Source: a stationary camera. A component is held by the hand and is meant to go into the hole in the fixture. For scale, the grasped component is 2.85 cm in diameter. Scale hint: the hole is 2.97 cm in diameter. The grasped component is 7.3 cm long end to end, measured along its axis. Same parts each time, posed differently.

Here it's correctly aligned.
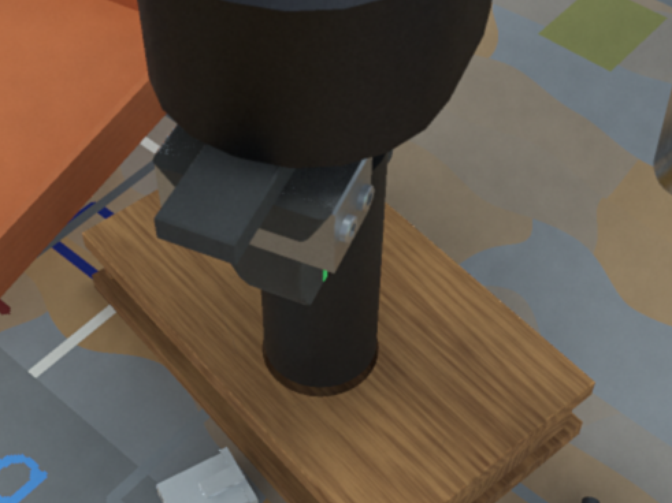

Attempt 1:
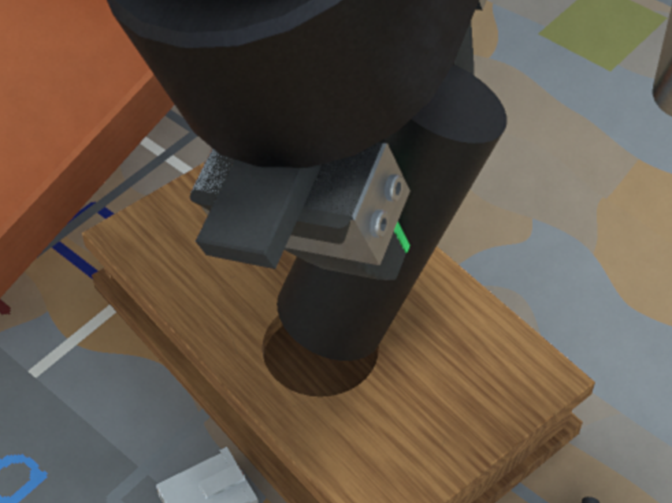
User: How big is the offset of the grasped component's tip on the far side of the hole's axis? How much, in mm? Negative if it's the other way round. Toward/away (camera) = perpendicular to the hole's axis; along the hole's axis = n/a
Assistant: 5.1
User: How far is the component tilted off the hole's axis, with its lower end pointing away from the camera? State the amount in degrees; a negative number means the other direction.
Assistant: -7.2
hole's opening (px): [320, 347]
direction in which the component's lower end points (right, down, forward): [-0.33, 0.70, 0.64]

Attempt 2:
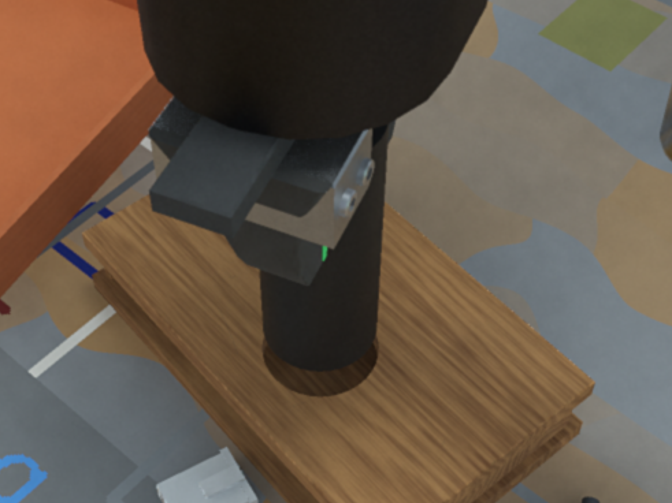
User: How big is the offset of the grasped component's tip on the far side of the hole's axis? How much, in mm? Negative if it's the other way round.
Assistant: 0.5
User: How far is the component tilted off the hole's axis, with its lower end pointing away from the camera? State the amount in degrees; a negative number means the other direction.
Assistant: 0.0
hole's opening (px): [320, 347]
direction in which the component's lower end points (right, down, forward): [0.01, 0.65, 0.76]

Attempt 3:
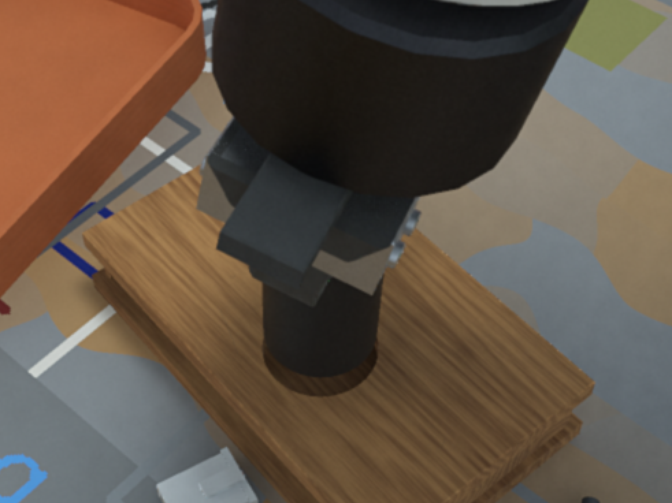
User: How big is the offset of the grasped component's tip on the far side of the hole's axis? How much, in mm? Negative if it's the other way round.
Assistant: 0.0
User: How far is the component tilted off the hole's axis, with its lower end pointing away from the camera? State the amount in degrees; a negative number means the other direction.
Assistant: 2.8
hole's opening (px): [320, 347]
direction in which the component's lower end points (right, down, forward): [-0.01, 0.61, 0.79]

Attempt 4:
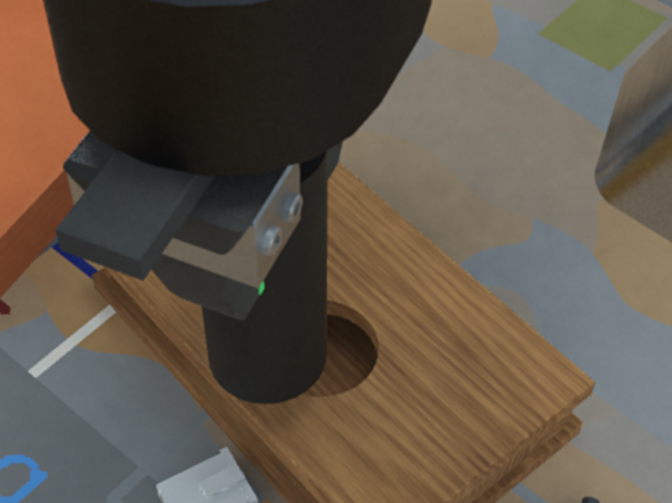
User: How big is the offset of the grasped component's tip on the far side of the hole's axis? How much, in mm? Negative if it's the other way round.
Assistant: -10.4
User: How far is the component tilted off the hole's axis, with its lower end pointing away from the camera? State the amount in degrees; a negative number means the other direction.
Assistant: 0.0
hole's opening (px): [320, 347]
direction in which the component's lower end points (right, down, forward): [0.01, 0.65, 0.76]

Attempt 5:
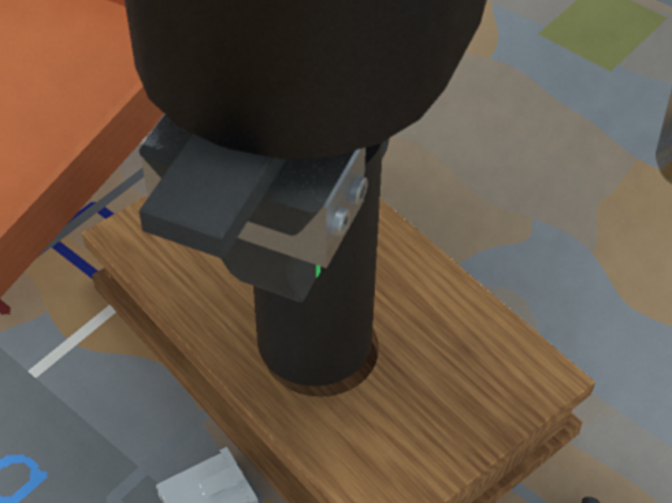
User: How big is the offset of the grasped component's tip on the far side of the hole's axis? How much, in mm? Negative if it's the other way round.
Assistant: -3.4
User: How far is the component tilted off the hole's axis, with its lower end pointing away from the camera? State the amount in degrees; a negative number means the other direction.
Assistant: 0.0
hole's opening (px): [320, 347]
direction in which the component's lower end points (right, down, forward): [0.01, 0.65, 0.76]

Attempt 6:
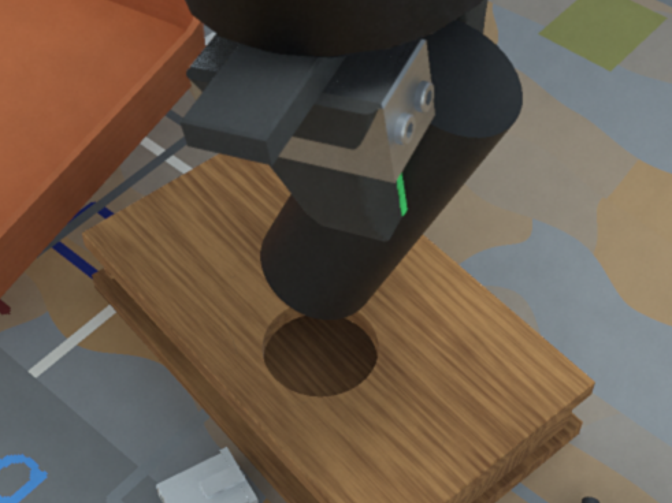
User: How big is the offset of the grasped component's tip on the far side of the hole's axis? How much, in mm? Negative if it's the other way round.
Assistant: 0.3
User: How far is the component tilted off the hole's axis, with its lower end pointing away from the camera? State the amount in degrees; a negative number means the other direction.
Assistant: 7.1
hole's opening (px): [320, 347]
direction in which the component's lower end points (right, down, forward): [-0.34, 0.52, 0.79]

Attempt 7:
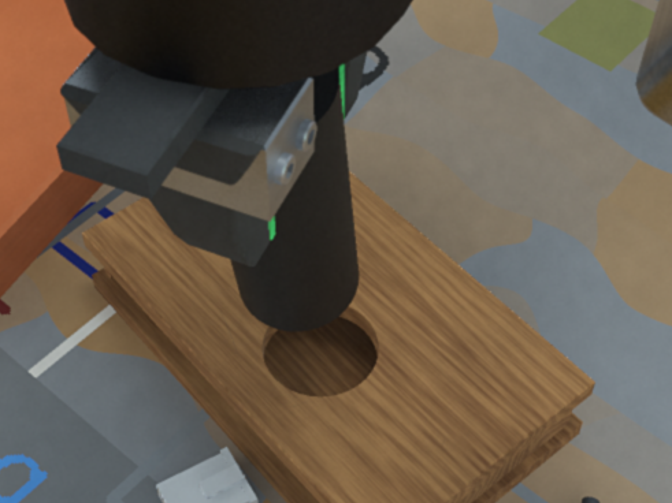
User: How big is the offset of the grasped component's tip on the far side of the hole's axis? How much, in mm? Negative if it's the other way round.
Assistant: -1.7
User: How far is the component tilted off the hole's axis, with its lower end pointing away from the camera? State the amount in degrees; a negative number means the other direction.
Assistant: 8.2
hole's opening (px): [320, 347]
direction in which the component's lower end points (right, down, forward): [0.09, 0.53, 0.84]
